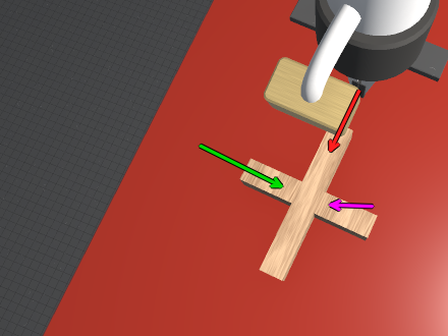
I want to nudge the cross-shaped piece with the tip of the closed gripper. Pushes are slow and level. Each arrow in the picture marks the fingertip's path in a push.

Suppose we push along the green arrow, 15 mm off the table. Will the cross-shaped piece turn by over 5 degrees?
No.
